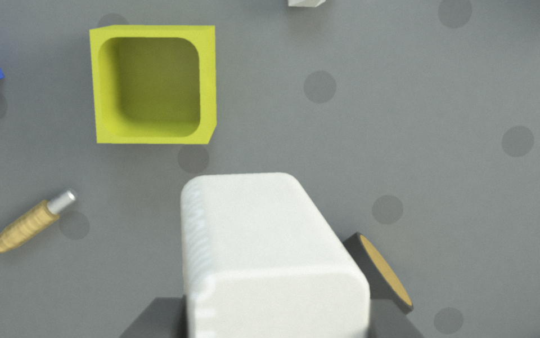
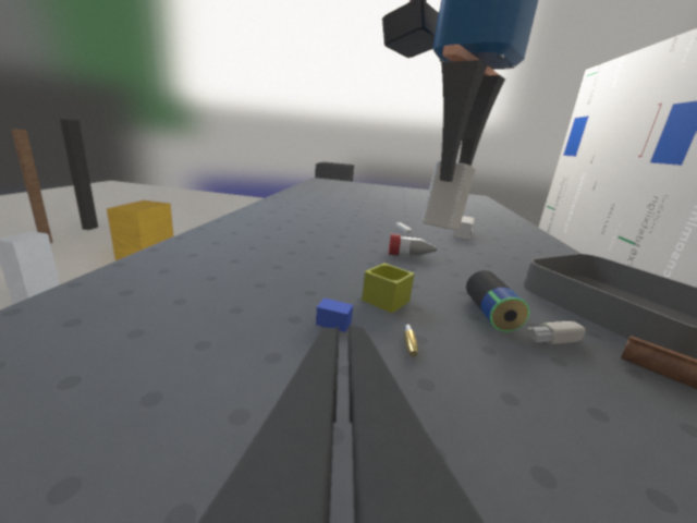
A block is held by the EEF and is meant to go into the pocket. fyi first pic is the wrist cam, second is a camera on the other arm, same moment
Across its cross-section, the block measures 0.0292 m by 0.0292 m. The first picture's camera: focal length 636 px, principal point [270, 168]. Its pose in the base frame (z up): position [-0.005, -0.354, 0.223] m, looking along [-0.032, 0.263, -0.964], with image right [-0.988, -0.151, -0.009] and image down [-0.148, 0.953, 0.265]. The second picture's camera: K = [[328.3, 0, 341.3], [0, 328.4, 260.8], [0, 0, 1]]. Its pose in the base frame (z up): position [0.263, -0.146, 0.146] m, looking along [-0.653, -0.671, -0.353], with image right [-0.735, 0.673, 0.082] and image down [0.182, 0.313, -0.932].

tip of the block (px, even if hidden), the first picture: [241, 230]
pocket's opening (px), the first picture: [149, 88]
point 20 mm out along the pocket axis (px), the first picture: [135, 98]
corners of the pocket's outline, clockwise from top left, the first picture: [96, 36], [198, 37], [201, 137], [103, 136]
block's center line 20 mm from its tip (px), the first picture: [252, 264]
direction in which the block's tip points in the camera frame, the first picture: [-0.16, -0.27, 0.95]
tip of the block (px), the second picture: [439, 226]
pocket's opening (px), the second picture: [390, 272]
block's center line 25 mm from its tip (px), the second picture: [447, 199]
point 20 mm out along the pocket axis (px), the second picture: [392, 252]
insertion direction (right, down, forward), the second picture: [-0.08, 0.93, 0.35]
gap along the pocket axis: 46.9 mm
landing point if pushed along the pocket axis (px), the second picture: [430, 273]
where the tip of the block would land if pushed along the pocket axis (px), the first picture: [249, 177]
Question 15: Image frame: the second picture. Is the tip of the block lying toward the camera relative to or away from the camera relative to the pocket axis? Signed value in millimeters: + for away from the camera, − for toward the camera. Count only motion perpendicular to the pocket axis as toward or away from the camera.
15.9
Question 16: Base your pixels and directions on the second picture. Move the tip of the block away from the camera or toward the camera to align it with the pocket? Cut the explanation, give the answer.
toward
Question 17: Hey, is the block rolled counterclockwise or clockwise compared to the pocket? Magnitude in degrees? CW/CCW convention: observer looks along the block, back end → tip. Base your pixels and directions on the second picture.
0 degrees
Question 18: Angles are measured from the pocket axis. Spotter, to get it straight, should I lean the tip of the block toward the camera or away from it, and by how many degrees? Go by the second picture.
Away from the camera, 9°
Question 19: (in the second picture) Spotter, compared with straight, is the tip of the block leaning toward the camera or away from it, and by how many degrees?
Toward the camera, 9°
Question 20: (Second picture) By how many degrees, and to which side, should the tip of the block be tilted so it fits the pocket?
4° to the right
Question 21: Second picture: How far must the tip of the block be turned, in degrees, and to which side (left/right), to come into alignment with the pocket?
4 degrees, right
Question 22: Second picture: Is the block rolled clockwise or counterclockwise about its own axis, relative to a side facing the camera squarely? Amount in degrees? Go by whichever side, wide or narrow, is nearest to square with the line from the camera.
clockwise, 21 degrees
